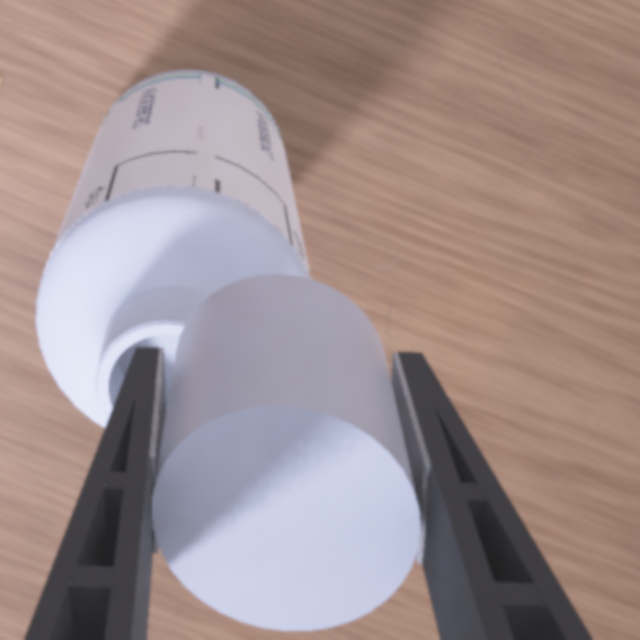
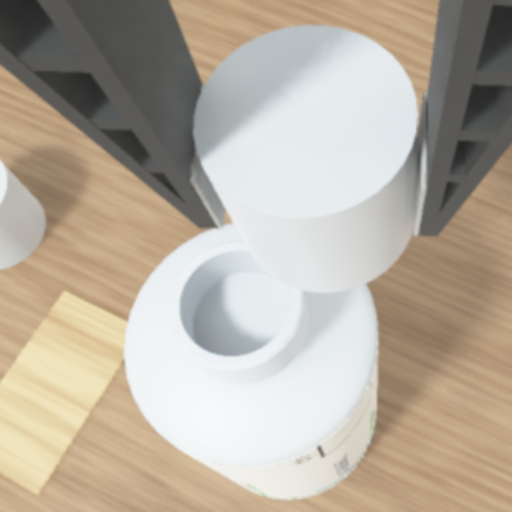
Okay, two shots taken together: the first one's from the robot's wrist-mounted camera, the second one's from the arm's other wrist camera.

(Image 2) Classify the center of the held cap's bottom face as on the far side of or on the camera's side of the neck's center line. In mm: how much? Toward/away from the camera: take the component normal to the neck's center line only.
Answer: 6.4 mm to the far side
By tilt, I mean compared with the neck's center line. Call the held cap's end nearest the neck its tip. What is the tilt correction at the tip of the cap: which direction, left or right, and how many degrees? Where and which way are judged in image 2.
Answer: Left, 3°
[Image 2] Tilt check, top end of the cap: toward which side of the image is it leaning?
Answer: Left
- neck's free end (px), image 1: [169, 390]
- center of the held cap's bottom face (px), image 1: [279, 367]
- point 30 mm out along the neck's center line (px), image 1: [158, 523]
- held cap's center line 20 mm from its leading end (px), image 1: [281, 461]
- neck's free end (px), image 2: [235, 302]
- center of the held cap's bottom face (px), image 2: [328, 209]
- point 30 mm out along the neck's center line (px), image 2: [200, 235]
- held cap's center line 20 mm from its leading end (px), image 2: [314, 153]
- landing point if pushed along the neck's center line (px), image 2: [332, 239]
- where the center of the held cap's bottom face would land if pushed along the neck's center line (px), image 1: [274, 320]
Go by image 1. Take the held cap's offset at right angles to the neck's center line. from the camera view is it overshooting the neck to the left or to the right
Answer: to the right
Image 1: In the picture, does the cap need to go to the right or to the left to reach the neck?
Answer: It needs to go to the left.
